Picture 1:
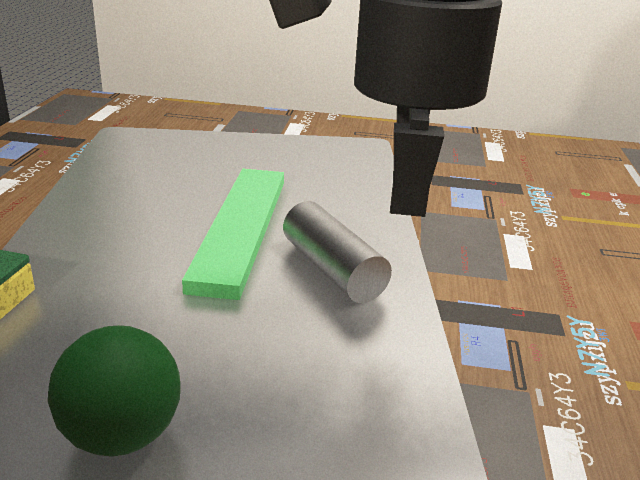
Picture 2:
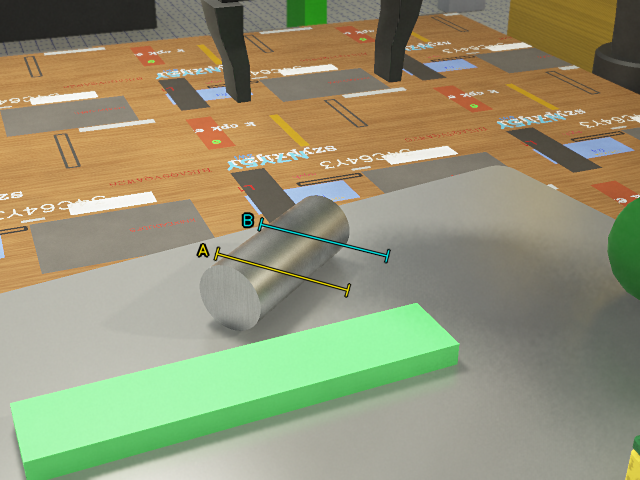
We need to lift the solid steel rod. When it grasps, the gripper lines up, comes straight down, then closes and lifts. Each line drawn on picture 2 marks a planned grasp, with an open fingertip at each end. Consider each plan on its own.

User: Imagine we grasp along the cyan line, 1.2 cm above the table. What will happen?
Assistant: It swings in the fingers, since they grip too far from its center of mass.

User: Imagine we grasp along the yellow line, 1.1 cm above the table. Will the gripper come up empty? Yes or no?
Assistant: No
